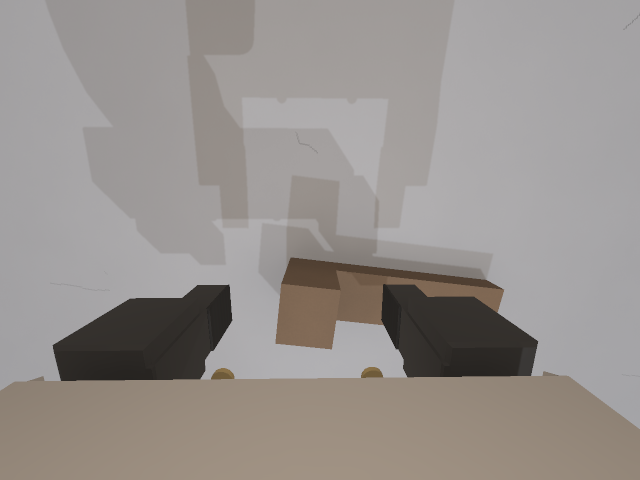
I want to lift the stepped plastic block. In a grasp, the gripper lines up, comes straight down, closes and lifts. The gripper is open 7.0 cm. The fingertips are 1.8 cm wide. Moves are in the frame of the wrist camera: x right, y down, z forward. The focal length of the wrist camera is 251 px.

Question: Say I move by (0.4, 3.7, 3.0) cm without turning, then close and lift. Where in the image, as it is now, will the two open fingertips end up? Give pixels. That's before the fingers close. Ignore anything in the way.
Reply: (256, 353) and (376, 352)

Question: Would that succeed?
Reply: No.

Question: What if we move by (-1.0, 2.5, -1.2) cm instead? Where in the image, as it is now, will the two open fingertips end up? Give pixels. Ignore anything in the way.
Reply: (197, 371) and (365, 369)

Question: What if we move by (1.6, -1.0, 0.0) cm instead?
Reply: (266, 282) and (416, 281)
